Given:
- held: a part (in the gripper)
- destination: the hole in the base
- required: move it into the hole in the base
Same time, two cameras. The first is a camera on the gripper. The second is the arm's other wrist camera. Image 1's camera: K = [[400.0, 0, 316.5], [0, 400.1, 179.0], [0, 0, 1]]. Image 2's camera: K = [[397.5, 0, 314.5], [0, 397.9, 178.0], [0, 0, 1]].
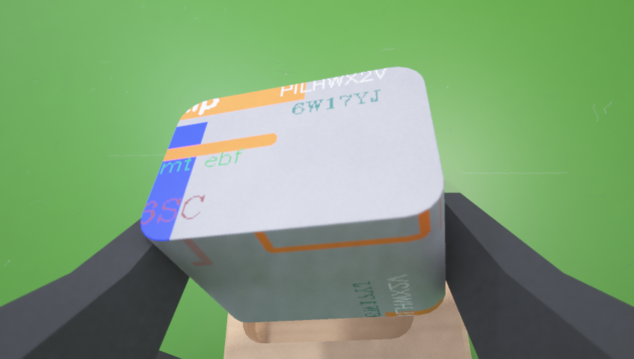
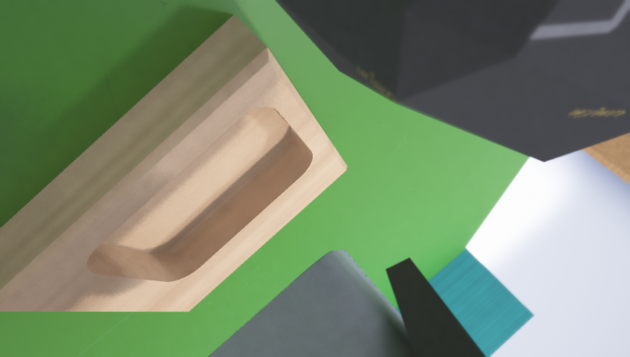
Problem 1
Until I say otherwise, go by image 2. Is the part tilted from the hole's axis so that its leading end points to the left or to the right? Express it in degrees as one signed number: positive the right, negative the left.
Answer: -4

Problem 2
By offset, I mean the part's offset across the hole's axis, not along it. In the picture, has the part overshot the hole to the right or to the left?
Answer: It has overshot to the left.

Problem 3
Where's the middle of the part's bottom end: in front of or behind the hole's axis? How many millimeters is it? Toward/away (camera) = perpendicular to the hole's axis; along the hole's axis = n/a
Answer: 3.2 mm behind

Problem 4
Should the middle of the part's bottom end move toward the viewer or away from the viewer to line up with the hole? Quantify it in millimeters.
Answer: 3.2 mm toward

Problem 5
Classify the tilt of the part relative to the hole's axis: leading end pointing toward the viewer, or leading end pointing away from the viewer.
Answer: Toward

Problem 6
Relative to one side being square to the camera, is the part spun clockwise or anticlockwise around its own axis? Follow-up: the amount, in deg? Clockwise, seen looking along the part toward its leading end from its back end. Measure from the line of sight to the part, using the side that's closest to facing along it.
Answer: 22° anticlockwise

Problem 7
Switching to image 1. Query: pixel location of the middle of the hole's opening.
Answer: [323, 277]

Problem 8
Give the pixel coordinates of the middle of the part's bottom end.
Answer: [331, 248]

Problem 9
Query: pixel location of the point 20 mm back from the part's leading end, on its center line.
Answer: [314, 208]

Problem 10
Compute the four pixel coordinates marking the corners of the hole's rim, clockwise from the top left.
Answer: [249, 229], [402, 213], [416, 338], [240, 344]

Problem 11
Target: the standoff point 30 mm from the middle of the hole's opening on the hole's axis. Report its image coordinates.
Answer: [299, 253]

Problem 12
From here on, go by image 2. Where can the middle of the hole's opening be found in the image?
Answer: [215, 206]

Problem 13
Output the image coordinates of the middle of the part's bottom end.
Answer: [249, 328]

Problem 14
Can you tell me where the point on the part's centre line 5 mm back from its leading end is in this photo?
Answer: [261, 345]

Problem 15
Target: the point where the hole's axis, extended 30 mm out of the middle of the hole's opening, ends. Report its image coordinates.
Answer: [274, 290]

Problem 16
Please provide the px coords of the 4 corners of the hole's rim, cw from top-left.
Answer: [70, 271], [265, 95], [319, 160], [181, 283]

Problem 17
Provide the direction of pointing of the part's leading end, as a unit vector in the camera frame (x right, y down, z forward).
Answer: [-0.64, -0.73, 0.23]

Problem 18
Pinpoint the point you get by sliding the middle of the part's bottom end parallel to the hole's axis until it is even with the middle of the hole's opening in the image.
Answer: [187, 231]

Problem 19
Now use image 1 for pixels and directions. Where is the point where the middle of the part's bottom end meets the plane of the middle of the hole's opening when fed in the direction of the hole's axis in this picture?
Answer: [352, 276]

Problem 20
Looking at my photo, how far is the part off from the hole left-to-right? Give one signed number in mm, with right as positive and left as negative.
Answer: +10.6 mm

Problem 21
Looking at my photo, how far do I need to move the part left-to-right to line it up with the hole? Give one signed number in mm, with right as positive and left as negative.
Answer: -10.6 mm

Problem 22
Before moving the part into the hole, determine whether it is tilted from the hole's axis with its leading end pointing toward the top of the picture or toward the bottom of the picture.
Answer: Down

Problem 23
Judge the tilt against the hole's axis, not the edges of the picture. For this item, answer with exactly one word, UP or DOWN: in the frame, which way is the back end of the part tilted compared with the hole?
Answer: UP
